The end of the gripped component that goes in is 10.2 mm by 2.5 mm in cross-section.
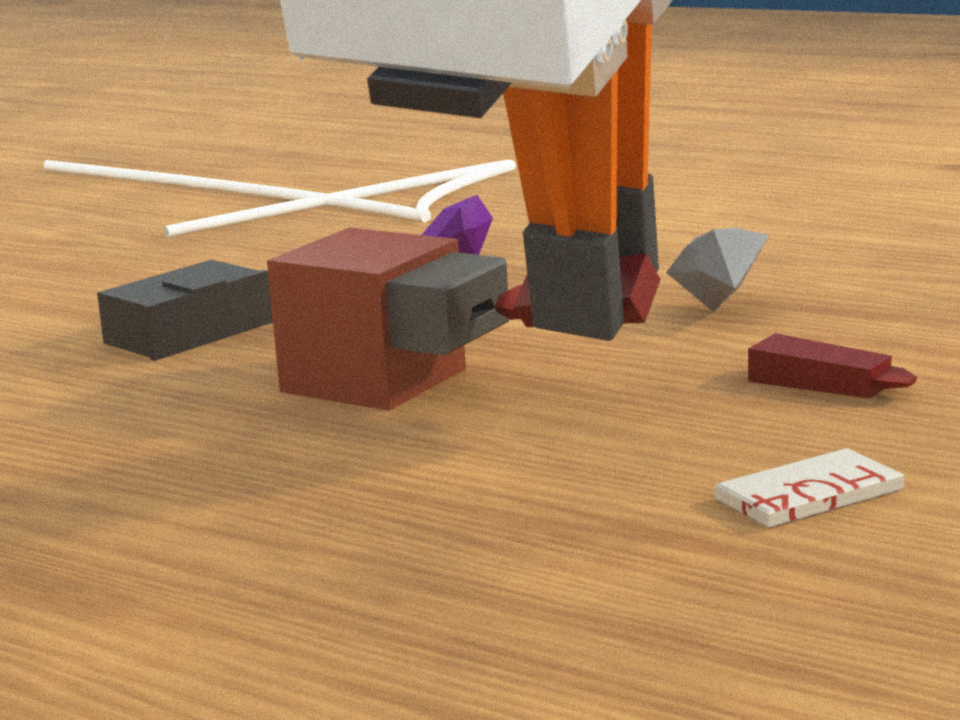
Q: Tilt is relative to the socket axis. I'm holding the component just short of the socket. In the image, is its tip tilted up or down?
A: Down

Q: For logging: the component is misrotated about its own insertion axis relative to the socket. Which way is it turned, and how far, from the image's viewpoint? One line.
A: counterclockwise 31.5 degrees

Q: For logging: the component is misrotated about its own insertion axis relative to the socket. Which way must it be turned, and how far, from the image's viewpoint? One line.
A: clockwise 31.5 degrees

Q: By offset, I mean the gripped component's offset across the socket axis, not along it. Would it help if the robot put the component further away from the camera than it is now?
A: Yes

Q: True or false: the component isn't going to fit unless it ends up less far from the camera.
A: False

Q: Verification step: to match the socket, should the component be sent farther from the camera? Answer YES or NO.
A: YES

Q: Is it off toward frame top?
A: Yes
